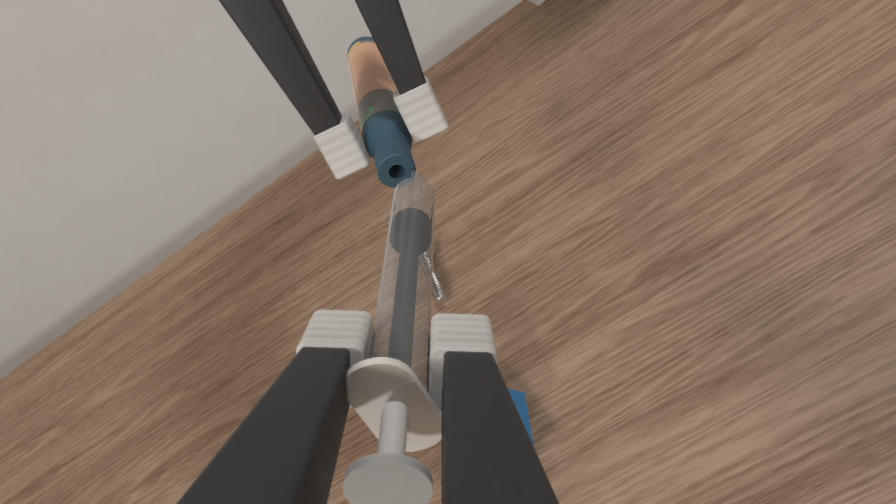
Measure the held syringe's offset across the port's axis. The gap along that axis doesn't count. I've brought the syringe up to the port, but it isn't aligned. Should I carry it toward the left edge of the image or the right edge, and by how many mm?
The left edge, 5.0 mm

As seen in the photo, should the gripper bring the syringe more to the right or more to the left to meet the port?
It should bring it more to the left.

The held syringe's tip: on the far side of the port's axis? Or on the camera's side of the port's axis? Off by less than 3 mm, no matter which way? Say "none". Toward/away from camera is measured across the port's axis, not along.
none

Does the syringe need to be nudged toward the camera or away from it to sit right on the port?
Toward it

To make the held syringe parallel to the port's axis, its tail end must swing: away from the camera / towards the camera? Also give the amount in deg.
Away, 6 degrees

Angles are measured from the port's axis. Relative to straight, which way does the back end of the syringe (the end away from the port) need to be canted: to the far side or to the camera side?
Far side

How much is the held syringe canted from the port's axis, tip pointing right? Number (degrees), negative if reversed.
10

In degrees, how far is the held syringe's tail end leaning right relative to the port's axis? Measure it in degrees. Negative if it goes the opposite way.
-10

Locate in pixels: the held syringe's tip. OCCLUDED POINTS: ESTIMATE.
(416, 174)

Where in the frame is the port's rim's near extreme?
(394, 165)

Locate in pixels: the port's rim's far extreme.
(398, 178)

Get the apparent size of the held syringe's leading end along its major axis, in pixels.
10 px

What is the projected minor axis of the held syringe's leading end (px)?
9 px

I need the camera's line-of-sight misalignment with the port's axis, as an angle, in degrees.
31 degrees

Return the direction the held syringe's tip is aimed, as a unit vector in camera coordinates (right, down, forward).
[0.00, -0.56, 0.83]

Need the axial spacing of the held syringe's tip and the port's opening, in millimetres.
2.1 mm

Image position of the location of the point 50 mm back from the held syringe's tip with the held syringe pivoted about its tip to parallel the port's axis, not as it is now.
(452, 293)

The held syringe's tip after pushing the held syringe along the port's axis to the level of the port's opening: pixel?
(415, 171)
